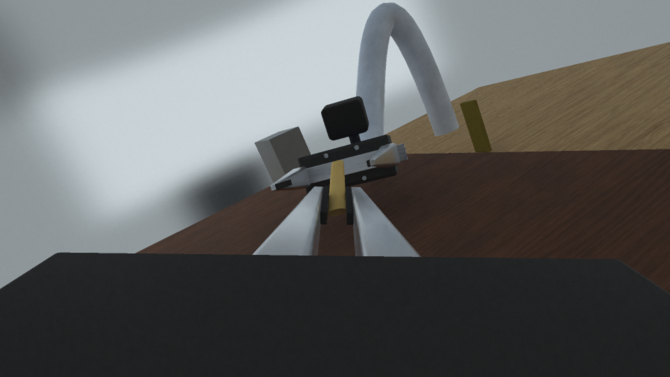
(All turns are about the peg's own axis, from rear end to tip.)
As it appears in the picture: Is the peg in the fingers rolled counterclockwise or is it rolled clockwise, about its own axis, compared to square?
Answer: counterclockwise
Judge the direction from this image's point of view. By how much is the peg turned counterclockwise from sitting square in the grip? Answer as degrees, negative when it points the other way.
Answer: 15
